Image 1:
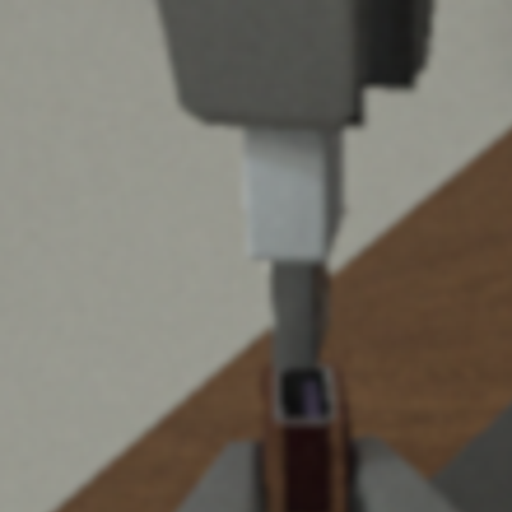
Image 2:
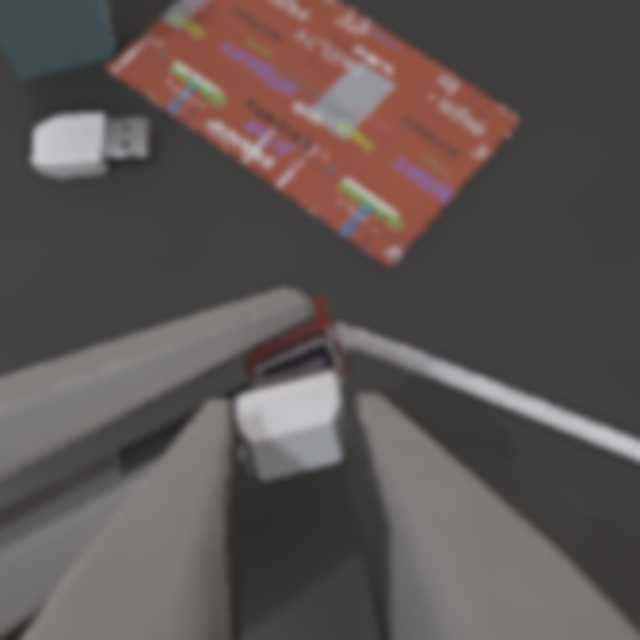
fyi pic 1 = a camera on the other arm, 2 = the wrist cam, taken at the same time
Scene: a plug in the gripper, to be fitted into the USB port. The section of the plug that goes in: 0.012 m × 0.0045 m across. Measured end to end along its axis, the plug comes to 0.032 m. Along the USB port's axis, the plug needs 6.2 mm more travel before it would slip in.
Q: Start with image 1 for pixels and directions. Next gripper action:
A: Turn the plug 10.3 deg anticlockwise, as seen from its back end. Move the plug 1.9 mm further from the camera. Then push it straight in.

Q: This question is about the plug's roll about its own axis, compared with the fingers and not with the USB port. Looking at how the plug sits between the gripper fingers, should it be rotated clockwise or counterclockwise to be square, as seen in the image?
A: Clockwise

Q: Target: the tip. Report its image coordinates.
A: (302, 346)

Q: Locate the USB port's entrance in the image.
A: (303, 393)

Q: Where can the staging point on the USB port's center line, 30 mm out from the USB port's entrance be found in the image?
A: (294, 121)

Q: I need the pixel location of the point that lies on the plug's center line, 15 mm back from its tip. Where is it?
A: (298, 210)

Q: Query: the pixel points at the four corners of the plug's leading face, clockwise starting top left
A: (290, 324), (330, 325), (316, 370), (272, 369)

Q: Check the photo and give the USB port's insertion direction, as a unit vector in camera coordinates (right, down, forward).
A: [0.04, 0.87, 0.49]

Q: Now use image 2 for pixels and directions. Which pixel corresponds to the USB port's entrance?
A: (298, 368)

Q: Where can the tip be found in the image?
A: (289, 383)

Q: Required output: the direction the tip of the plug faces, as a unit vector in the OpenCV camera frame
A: [-0.02, -0.33, 0.94]

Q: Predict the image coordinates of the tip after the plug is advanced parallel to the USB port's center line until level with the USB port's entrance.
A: (288, 373)

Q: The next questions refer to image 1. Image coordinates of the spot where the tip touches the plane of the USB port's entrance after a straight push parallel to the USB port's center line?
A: (304, 400)

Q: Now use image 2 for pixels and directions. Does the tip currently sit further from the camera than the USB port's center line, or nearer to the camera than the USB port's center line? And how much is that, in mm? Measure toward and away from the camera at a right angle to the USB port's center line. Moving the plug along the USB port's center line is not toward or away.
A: 0.6 mm further
